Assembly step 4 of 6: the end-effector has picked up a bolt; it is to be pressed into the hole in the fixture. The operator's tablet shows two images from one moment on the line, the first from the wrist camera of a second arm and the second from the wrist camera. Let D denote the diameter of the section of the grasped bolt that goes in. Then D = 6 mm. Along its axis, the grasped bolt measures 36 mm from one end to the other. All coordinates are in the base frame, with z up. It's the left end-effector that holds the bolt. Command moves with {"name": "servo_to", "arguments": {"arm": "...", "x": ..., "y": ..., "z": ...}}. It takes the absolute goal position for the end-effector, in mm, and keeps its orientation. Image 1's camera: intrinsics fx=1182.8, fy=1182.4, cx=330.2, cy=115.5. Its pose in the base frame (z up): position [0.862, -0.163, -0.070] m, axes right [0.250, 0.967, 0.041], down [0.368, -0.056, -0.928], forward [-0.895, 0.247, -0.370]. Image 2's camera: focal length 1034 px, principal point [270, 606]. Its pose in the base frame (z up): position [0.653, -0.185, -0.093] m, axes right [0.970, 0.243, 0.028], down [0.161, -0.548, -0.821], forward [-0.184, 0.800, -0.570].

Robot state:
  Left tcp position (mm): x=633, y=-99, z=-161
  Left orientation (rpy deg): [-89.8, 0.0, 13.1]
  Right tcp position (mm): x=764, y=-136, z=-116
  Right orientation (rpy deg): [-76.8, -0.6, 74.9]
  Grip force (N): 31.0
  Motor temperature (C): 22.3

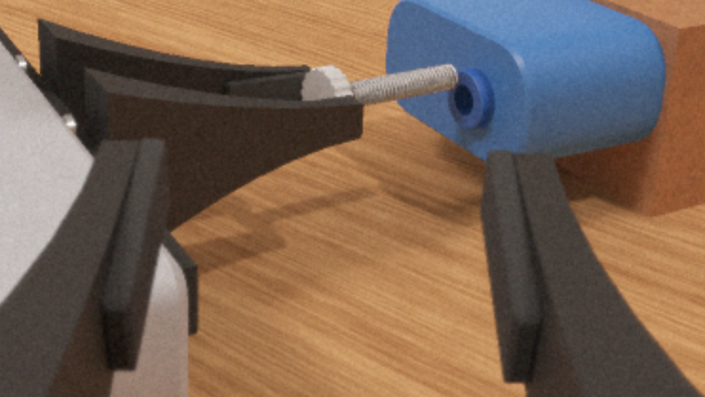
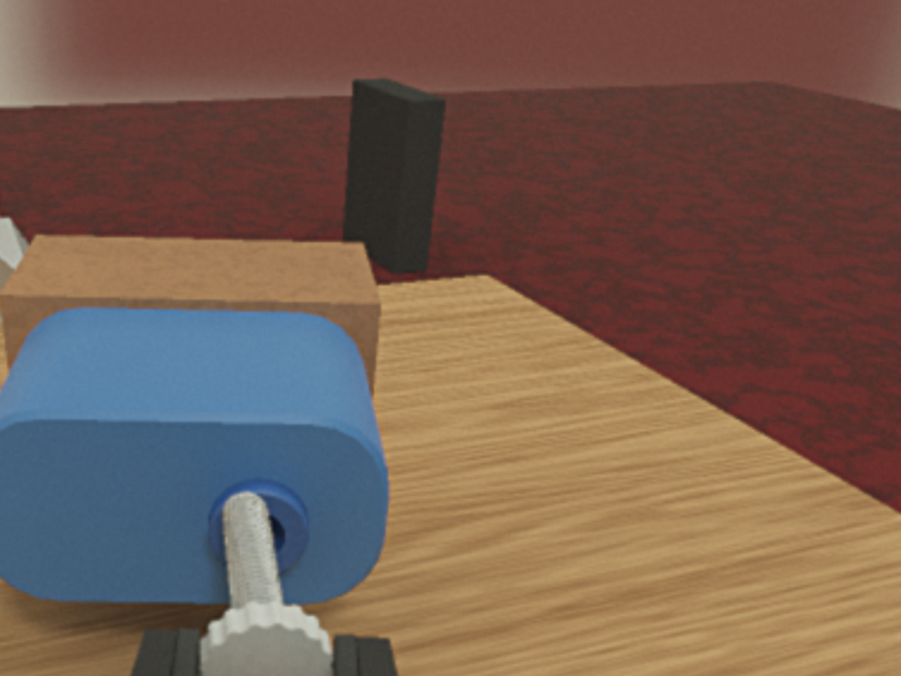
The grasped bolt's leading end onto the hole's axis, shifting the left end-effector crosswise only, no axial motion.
{"name": "servo_to", "arguments": {"arm": "left", "x": 635, "y": -98, "z": -167}}
